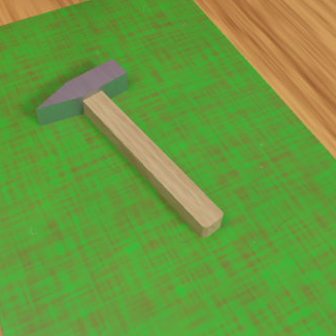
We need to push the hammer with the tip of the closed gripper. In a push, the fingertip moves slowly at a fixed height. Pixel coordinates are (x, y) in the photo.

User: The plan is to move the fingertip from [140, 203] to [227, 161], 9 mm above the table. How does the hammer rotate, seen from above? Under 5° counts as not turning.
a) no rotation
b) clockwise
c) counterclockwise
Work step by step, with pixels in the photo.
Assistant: In the photo, it goes mostly right.
The center of mass is at [94, 97].
The push's line passes below the center of mass.
Pushing right, below the center of mass, turns it counterclockwise.
Answer: c
